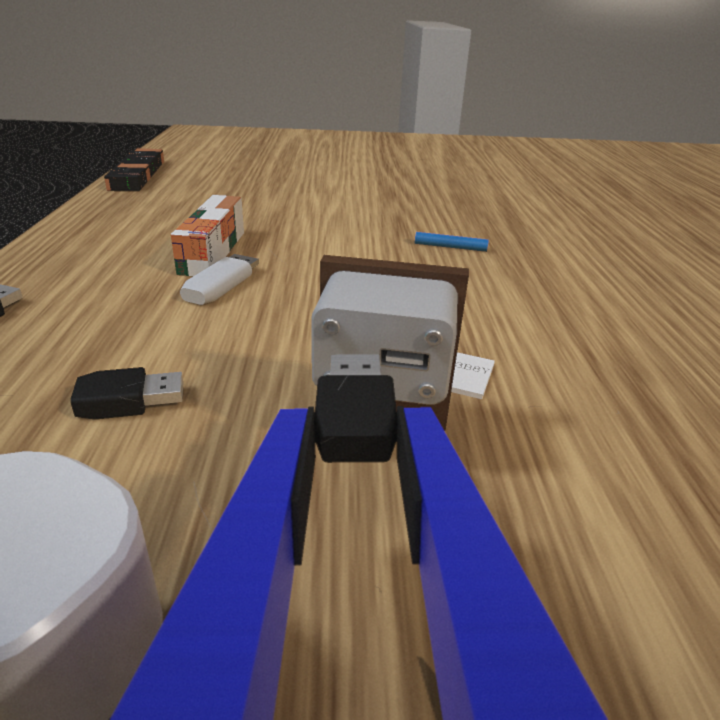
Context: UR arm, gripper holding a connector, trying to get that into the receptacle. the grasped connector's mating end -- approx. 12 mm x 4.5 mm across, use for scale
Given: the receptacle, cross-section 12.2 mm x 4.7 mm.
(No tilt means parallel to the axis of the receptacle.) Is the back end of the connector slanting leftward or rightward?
It slants rightward.

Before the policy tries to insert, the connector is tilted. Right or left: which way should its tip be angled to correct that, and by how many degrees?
Right, 9 degrees

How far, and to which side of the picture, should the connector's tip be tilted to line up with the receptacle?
9° to the right

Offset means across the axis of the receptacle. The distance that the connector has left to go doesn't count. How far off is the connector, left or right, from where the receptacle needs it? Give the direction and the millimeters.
11.9 mm left

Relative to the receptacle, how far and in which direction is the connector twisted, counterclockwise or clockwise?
It's twisted 2° counterclockwise.
